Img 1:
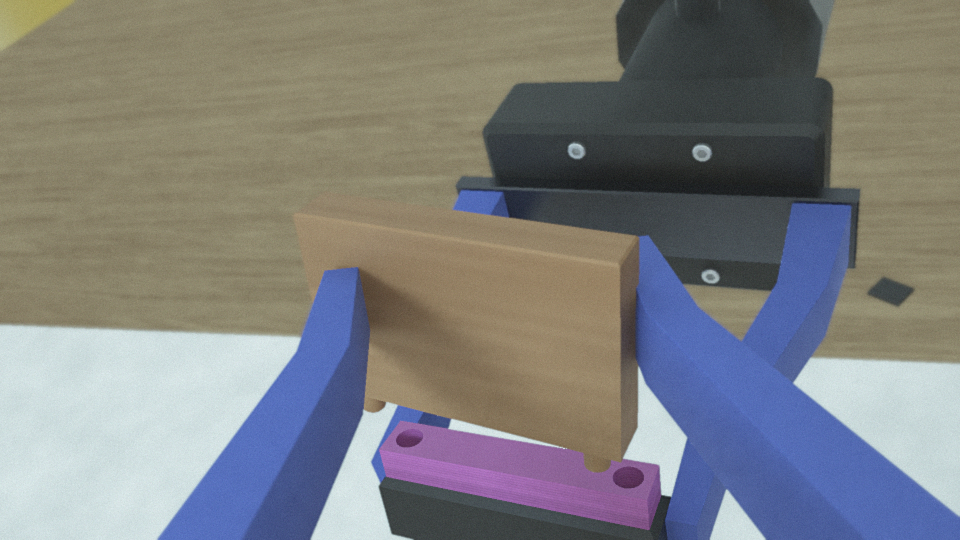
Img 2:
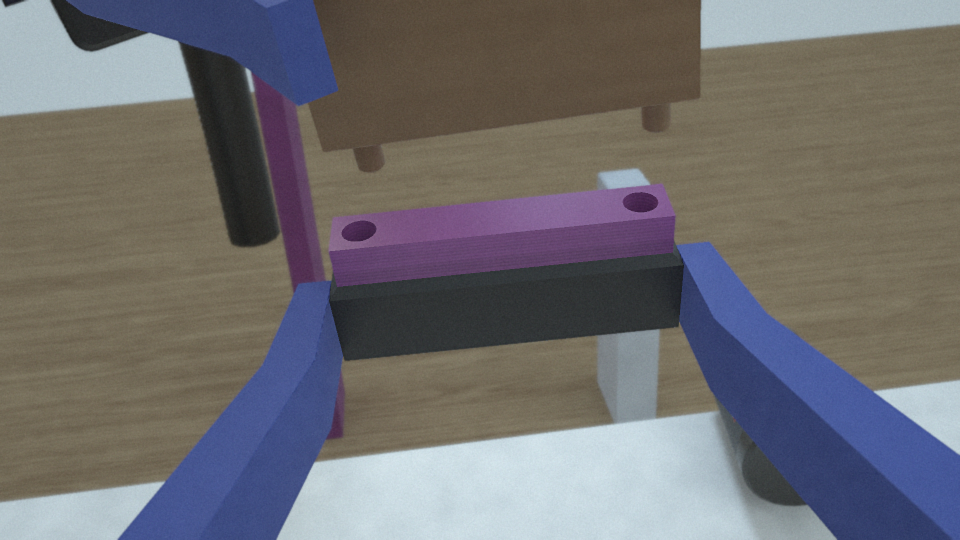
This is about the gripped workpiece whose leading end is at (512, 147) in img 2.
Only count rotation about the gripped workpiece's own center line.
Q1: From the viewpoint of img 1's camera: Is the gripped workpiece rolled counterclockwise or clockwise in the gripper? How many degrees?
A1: Clockwise, 30°

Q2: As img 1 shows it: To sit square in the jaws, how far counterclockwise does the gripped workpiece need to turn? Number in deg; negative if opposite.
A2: 30

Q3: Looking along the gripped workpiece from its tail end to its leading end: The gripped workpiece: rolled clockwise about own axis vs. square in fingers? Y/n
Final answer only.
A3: Yes
